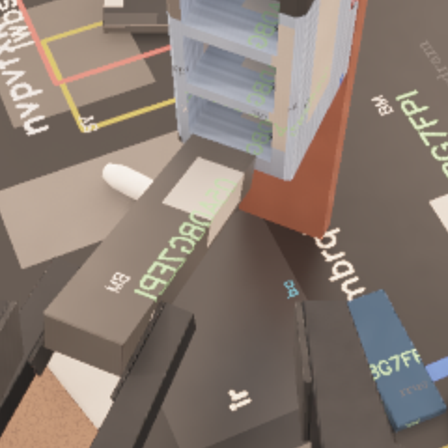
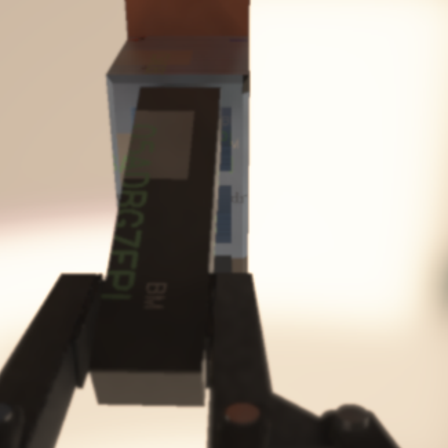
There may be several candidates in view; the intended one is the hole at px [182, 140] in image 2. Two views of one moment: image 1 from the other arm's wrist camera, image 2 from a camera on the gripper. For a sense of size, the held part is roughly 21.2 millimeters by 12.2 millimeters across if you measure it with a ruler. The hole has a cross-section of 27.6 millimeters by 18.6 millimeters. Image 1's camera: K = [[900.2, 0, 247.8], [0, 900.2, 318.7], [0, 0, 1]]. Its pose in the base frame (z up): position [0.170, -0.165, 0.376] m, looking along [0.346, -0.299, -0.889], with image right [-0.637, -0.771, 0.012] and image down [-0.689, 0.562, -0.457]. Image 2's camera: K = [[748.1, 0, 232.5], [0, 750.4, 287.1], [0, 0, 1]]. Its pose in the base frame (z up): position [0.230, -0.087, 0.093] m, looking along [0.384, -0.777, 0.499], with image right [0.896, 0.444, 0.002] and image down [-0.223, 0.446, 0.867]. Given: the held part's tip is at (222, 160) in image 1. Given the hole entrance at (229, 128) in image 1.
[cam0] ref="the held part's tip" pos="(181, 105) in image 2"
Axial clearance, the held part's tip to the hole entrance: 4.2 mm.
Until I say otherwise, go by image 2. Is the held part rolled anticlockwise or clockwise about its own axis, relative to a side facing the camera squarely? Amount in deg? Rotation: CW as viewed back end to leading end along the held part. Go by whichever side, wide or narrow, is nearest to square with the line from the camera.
9° anticlockwise

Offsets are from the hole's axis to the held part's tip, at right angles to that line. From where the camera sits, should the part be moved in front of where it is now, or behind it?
behind

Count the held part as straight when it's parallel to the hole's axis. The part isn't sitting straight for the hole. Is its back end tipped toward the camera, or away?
Away

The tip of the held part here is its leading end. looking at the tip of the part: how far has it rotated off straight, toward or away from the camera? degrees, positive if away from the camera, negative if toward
-19°

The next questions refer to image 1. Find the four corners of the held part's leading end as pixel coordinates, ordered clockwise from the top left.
(193, 132), (257, 155), (251, 187), (189, 165)

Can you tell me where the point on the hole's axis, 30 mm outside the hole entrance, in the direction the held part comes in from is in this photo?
(186, 203)

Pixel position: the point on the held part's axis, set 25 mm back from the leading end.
(190, 203)

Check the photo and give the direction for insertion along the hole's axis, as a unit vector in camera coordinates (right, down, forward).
[0.40, -0.81, 0.42]

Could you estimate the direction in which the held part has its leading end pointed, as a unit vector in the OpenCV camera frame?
[0.36, -0.62, 0.70]

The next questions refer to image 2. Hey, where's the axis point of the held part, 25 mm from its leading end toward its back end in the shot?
(174, 166)

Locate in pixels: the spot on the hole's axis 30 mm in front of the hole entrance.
(174, 180)

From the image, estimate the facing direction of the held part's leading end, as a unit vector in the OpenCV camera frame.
[0.03, -0.76, 0.65]

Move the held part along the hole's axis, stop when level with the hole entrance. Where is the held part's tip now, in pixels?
(182, 101)

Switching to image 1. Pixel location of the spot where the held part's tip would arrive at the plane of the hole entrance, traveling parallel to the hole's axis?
(228, 150)

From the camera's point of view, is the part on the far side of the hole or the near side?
The far side

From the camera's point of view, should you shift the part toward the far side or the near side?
The near side
